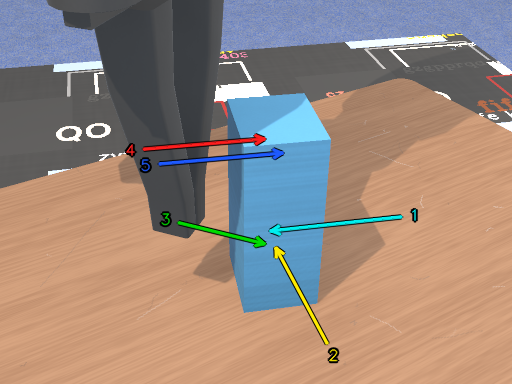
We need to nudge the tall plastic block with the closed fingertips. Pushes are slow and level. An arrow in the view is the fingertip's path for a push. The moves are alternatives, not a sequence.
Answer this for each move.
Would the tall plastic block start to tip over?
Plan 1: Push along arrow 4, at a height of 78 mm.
Yes
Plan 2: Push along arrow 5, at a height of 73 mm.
Yes
